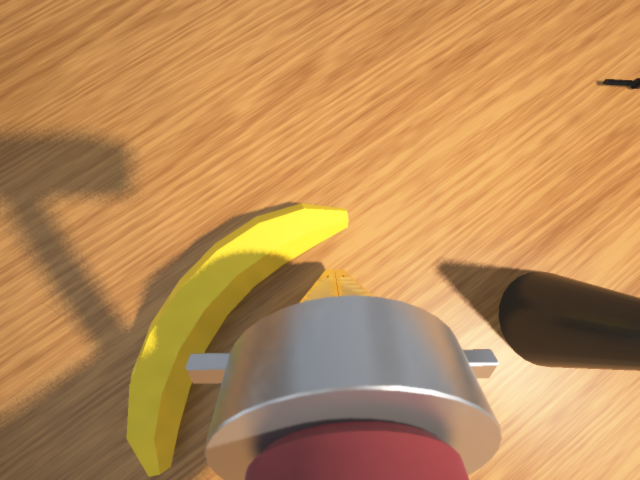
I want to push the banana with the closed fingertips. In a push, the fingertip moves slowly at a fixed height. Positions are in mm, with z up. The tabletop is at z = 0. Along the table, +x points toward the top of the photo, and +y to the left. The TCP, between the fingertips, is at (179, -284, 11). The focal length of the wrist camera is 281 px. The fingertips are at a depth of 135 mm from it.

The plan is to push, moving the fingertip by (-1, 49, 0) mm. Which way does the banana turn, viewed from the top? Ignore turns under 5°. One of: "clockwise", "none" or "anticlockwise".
anticlockwise

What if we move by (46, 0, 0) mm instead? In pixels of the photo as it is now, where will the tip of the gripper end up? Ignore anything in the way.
(333, 185)

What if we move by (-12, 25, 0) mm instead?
(282, 301)
